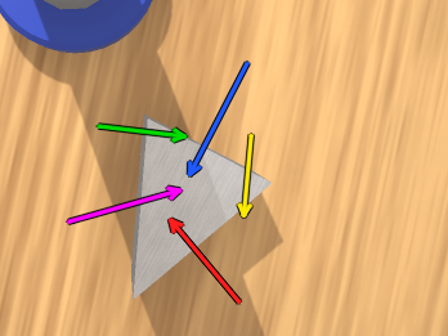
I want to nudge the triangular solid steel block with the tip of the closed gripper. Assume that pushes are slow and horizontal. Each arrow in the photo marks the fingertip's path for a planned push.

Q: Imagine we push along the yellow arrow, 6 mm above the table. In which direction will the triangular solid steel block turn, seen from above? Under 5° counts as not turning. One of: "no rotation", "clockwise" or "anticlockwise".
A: clockwise
